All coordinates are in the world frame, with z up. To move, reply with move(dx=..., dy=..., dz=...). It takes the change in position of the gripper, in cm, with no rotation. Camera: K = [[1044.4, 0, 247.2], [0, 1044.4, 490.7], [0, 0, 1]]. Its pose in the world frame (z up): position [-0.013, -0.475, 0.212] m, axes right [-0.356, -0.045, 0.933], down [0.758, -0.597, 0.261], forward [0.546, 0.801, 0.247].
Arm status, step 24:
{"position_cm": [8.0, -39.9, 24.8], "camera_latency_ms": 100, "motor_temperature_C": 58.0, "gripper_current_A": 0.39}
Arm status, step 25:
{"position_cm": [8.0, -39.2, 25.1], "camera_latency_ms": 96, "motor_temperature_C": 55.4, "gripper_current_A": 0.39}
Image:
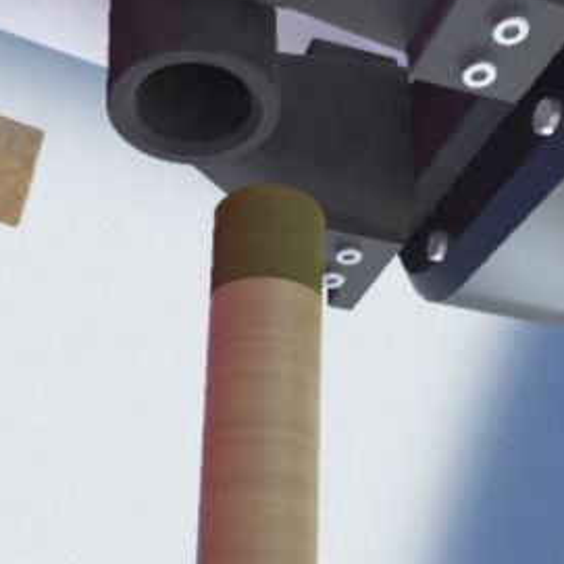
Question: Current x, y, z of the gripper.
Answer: [8.0, -39.2, 25.1]
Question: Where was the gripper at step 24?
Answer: [8.0, -39.9, 24.8]
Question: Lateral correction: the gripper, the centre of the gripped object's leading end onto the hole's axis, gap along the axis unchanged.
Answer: move(dx=0.6, dy=0.2, dz=-0.9)
